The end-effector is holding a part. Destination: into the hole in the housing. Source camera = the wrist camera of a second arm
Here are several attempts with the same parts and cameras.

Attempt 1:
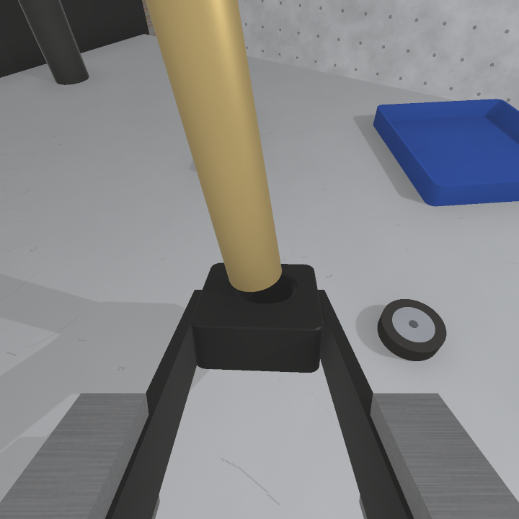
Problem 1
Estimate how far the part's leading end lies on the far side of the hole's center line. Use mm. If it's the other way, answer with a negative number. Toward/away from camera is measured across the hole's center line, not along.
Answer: 0.0
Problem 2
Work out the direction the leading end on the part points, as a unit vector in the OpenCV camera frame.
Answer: [0.16, 0.77, 0.61]

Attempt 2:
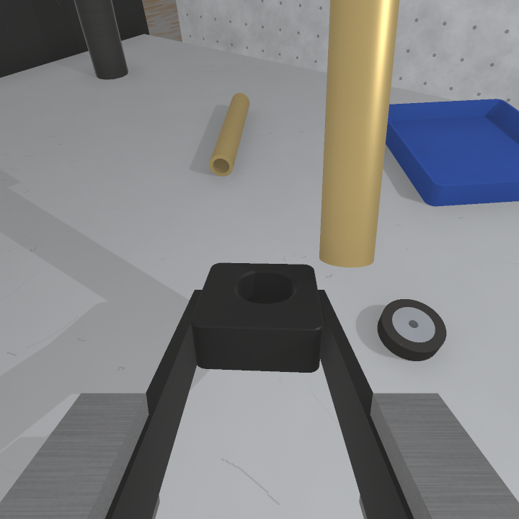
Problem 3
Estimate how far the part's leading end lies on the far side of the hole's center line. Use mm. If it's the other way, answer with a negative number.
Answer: 9.1
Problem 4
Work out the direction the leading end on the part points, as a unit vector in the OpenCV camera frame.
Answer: [0.02, 0.95, 0.32]

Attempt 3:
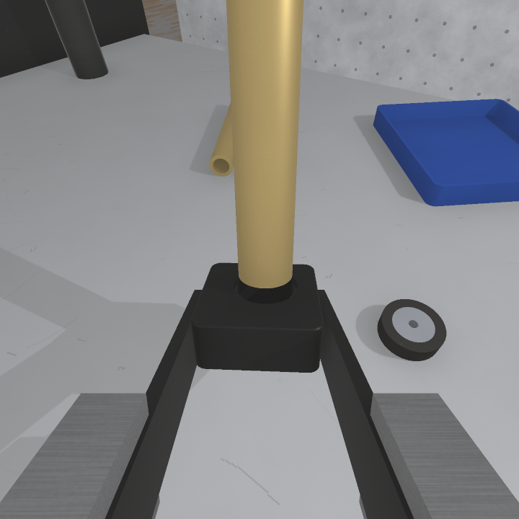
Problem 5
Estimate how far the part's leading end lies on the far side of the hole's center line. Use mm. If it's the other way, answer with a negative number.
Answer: 0.0
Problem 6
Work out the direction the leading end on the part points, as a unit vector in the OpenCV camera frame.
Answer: [0.01, 0.89, 0.46]

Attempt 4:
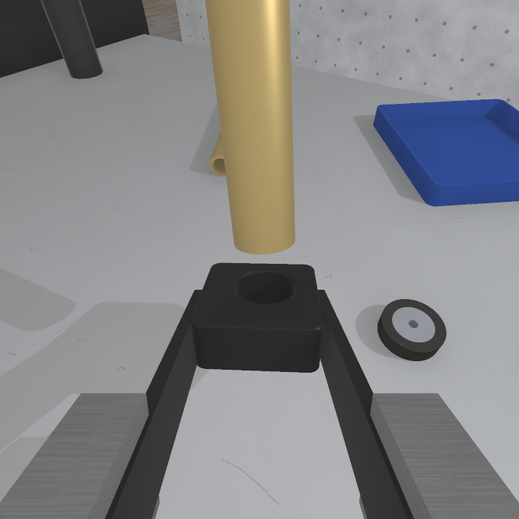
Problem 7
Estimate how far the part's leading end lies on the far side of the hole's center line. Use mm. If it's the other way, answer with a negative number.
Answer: -8.8
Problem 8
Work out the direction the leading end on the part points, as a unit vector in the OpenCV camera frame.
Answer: [0.07, 0.88, 0.46]

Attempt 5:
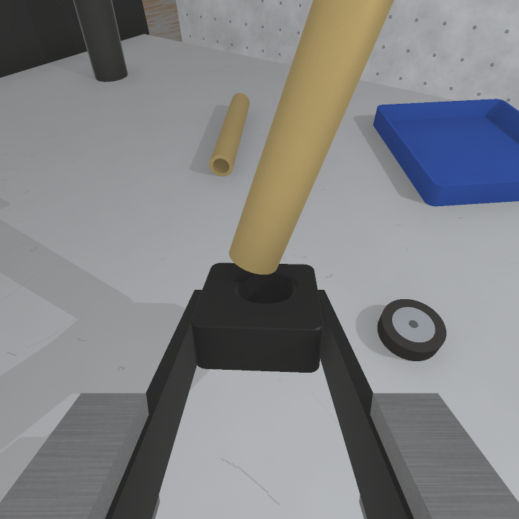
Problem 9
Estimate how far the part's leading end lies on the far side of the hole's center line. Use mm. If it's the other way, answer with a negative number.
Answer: 8.9
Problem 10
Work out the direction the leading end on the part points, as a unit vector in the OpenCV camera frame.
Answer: [-0.32, 0.81, 0.50]

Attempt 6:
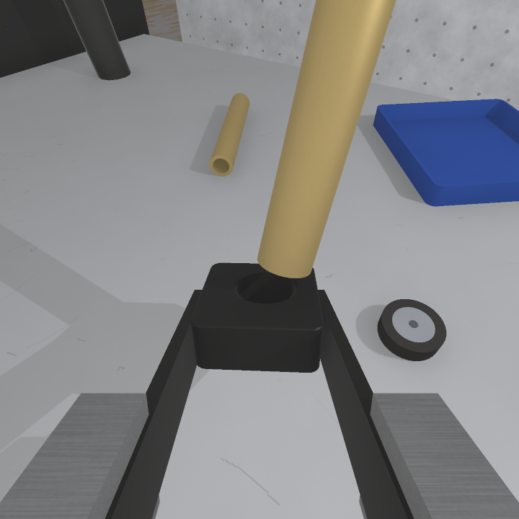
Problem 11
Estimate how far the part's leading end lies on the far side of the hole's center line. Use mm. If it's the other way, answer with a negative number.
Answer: -1.3
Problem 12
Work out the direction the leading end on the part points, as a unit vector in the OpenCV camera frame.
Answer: [-0.20, 0.88, 0.43]

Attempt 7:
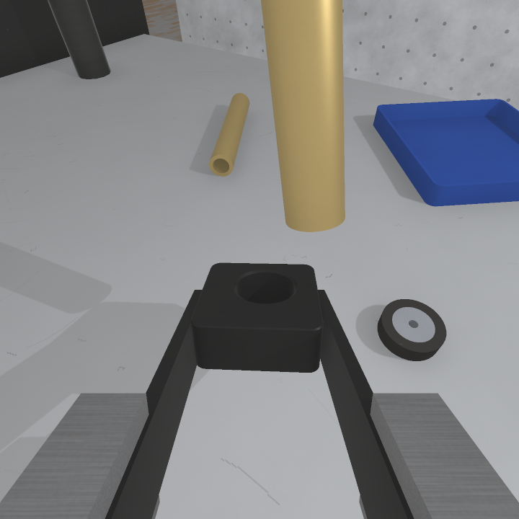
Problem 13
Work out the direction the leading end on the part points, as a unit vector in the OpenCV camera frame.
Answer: [0.14, 0.86, 0.50]

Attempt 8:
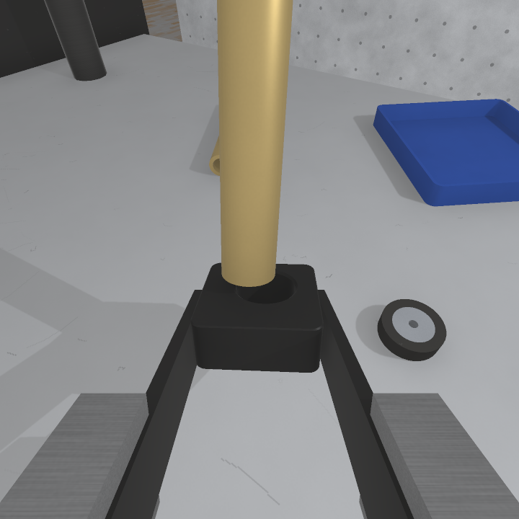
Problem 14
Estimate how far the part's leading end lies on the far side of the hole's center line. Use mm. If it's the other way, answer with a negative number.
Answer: 0.7
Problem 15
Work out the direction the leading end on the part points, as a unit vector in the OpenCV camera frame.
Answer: [-0.04, 0.89, 0.45]
